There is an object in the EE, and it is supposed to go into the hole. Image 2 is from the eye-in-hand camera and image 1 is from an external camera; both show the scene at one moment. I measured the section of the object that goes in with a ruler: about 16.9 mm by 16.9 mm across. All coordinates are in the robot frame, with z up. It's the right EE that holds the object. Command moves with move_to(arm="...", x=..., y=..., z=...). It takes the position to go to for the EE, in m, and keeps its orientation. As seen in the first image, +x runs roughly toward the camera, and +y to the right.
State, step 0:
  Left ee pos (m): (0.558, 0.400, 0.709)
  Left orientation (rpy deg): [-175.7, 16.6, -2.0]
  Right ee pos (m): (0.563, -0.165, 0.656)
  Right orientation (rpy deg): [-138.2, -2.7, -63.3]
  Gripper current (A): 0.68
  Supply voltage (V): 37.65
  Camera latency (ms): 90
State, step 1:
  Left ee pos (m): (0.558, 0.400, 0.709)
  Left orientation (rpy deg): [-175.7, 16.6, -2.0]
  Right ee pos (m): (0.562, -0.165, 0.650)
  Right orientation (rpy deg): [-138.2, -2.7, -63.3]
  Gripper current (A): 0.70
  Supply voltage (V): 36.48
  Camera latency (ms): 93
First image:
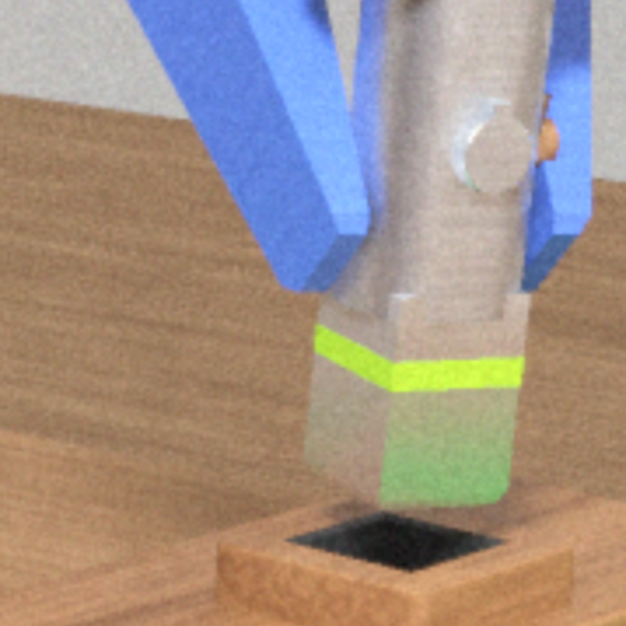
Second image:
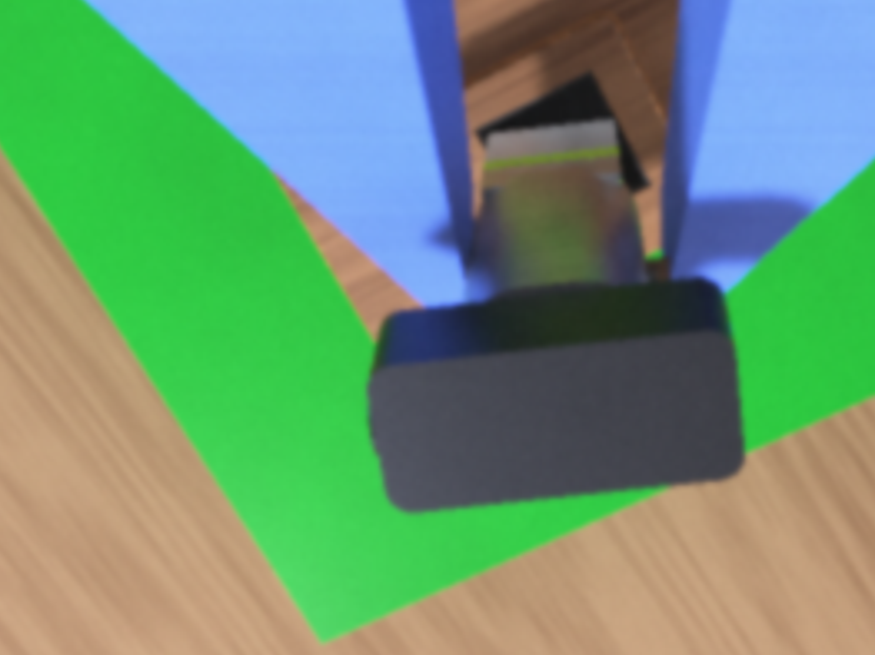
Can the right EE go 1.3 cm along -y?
move_to(arm="right", x=0.562, y=-0.178, z=0.650)
